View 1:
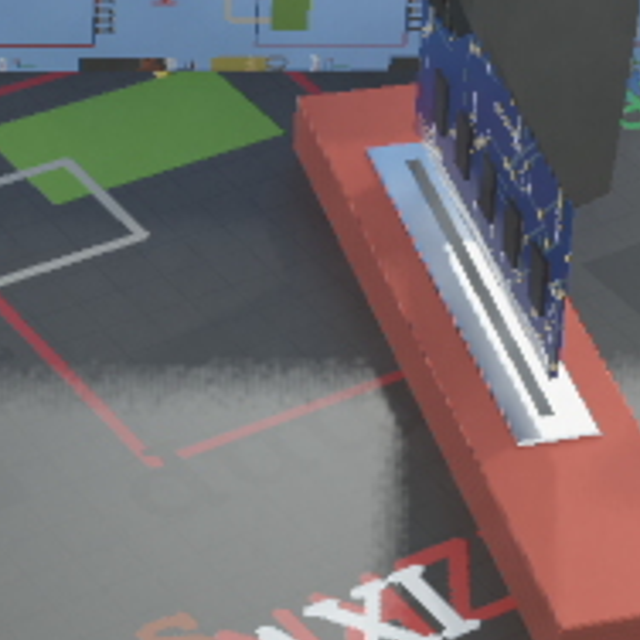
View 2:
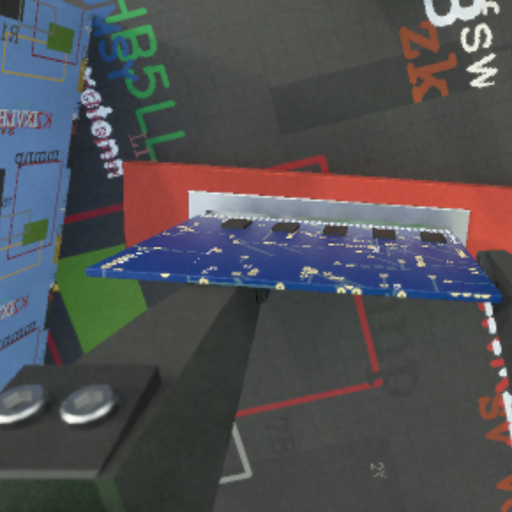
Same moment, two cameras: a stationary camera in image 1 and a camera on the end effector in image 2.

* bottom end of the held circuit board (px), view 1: (482,249)
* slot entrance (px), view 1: (476,282)
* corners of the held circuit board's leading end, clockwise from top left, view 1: (416,135), (424,134), (554,374), (545,375)
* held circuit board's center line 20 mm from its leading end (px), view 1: (490,152)
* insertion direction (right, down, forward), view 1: [-0.09, 0.90, 0.44]
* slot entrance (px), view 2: (328,222)
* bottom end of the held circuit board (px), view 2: (327,224)
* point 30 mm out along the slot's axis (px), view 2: (319,241)
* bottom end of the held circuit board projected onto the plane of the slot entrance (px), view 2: (329,221)
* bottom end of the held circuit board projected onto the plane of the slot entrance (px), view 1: (479,281)

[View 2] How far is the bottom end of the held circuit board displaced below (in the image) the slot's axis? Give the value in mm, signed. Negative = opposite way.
-1

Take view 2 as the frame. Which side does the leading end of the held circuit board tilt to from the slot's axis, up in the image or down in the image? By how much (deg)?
0.0°

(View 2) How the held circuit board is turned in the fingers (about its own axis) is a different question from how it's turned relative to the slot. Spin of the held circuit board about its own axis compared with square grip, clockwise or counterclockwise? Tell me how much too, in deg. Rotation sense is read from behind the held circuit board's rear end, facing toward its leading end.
4.0° clockwise
